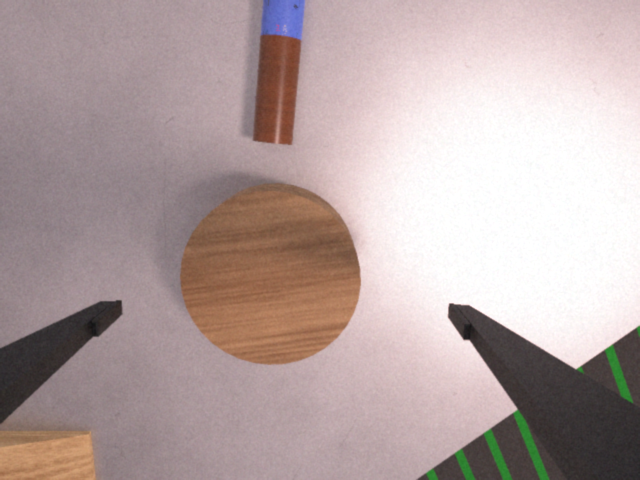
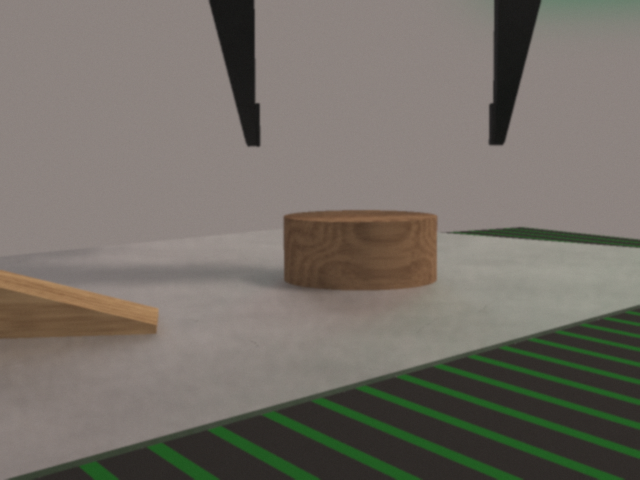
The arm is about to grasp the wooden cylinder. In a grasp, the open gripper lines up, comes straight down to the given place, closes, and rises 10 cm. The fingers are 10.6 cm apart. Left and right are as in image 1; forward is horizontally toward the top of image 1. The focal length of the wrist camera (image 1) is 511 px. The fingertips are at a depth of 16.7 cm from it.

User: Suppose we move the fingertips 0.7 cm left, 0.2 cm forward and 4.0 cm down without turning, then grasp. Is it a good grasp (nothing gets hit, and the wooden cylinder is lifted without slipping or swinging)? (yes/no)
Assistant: yes

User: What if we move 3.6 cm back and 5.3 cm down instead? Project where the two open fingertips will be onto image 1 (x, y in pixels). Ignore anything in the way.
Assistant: [174, 344] and [413, 346]

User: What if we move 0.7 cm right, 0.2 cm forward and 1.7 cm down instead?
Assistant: [158, 285] and [454, 288]
